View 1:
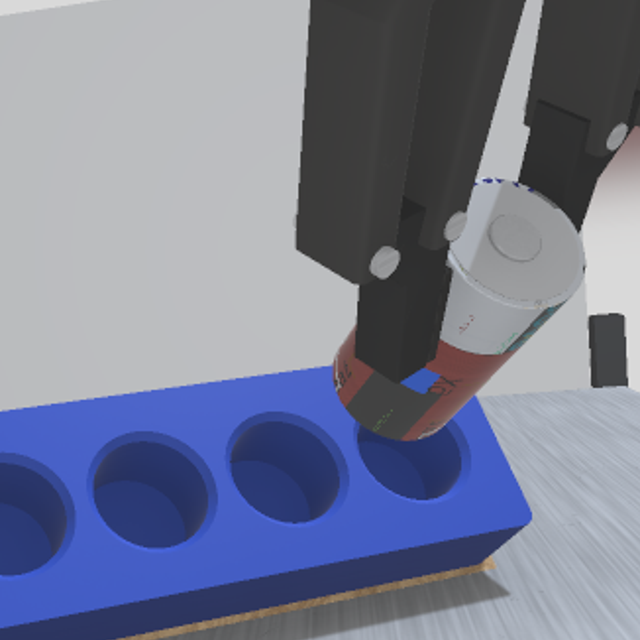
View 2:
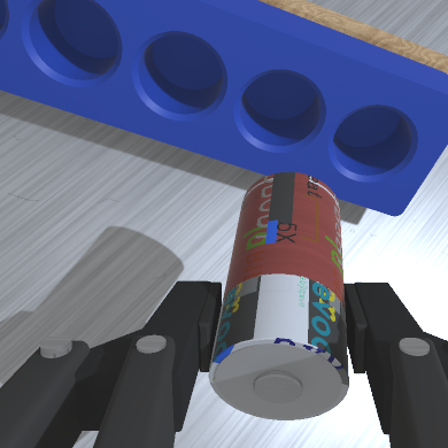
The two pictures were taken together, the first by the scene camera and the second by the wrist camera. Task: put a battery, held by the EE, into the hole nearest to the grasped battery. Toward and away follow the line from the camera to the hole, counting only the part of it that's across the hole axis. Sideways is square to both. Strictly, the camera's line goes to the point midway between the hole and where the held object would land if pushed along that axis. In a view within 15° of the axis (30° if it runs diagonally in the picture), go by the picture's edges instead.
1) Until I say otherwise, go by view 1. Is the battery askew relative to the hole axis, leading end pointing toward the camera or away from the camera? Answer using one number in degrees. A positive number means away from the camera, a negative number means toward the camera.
4
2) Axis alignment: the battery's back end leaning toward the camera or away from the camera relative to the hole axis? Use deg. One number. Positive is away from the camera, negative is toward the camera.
-4
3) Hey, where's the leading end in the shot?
(392, 383)
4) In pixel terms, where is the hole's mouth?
(287, 467)
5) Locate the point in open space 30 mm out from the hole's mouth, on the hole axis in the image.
(334, 403)
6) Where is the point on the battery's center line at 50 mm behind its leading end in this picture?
(513, 240)
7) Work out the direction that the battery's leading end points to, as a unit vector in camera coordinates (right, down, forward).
[-0.17, 0.45, 0.88]
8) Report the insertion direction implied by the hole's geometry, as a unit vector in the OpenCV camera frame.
[-0.20, 0.50, 0.84]
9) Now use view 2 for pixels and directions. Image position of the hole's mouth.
(279, 113)
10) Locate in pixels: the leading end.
(290, 211)
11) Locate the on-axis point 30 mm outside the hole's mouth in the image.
(279, 160)
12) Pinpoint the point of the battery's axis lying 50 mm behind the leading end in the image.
(278, 384)
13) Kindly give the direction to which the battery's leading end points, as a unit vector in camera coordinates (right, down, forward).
[0.07, -0.58, 0.81]
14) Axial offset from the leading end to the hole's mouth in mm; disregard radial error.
44.8 mm
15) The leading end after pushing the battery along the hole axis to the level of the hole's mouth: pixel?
(289, 130)
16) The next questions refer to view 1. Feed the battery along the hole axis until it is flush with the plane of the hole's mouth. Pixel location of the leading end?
(314, 483)
